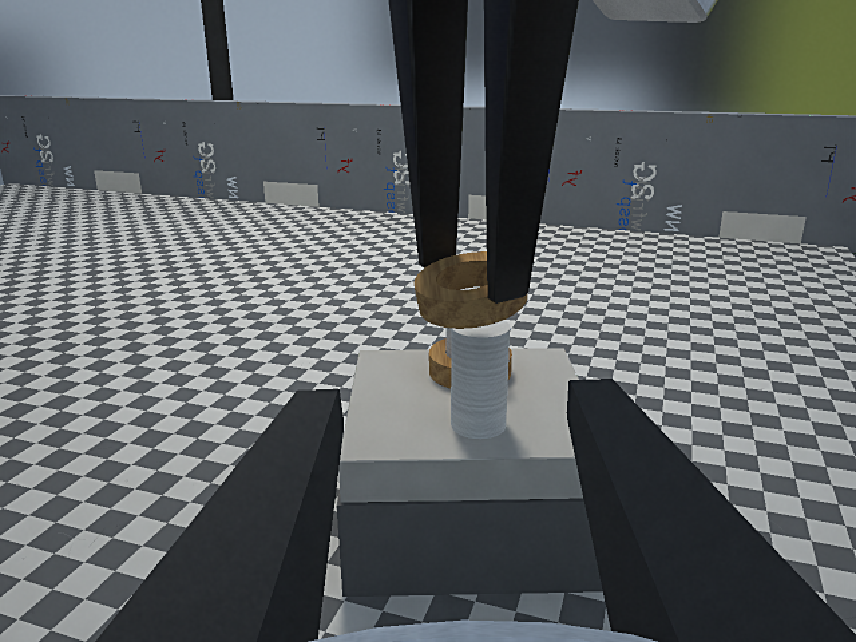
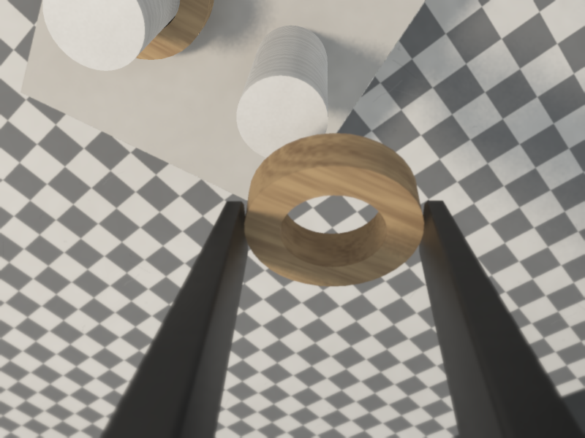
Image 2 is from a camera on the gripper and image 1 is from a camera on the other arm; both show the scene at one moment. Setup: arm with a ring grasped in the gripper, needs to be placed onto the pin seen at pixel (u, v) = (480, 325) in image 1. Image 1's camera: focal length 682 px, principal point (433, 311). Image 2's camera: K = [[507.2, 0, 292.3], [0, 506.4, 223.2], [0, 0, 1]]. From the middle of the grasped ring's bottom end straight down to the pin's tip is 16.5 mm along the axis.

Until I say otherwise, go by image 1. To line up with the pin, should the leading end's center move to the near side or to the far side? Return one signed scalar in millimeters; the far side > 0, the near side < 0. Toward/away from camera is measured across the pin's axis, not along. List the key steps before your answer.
Image 1: leading end at (472, 301), pin at (480, 325)
Image 2: leading end at (332, 200), pin at (282, 120)
Let g be the gap along the axis, d the offset away from image 1's camera, and s the offset to the right in image 1
s ≈ -3.0 mm
In image 1 it looks 8.6 mm out along the axis: 0.92 g + 0.38 d = 8.6
In image 2 it looks 14.6 mm across the axis (right is positive): -0.91 d + 0.42 s = 14.6
Solving: g = 16.5 mm, d = -17.4 mm
=> 17.4
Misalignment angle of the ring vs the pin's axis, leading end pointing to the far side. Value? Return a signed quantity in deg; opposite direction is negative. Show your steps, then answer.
If it were straight, the ring would be seen about 70° from end-on
It's seen about 63° from end-on
Its back end leans 70 - 63 = 7° to the near side, so its leading end points to the far side
=> 7
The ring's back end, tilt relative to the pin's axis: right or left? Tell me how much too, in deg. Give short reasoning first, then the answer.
Leading end at (472, 301)
10 mm back along its center line: (469, 276)
If it were straight, that would be at (473, 274)
The difference has a component of 4.3 px left
At about 2.86 px/mm, that's 4.3 / 2.86 = 1.5 mm
Its back end leans asin(1.5 / 10) = 9° that way, so its leading end points right
=> Left, 9°
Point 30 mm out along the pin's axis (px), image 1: (482, 251)
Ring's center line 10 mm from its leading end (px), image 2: (333, 231)
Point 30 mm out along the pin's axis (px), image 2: (271, 184)
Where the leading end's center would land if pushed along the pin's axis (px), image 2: (331, 165)
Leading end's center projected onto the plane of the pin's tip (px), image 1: (472, 344)
